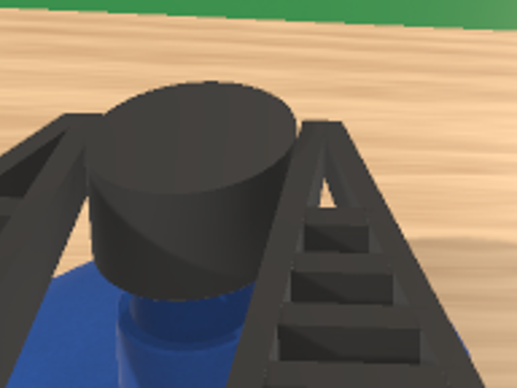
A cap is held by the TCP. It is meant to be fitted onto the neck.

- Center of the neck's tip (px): x=197, y=296
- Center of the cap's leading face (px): x=197, y=235
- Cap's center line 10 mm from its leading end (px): x=193, y=156
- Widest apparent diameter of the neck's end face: 163 px
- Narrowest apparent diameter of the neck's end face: 104 px
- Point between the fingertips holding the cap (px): x=203, y=136
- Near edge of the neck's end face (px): x=198, y=352
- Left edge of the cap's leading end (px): x=92, y=248
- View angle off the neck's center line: 51.7°
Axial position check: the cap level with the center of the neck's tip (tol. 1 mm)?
No
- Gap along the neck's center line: 7.9 mm
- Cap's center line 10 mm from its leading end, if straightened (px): x=194, y=158
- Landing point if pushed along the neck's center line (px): x=199, y=295
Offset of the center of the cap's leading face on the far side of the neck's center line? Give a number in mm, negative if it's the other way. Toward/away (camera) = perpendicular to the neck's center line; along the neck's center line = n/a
0.3
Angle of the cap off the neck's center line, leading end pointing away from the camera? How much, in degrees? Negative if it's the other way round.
-1.3
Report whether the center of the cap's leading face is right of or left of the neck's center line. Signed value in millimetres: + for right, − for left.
0.3
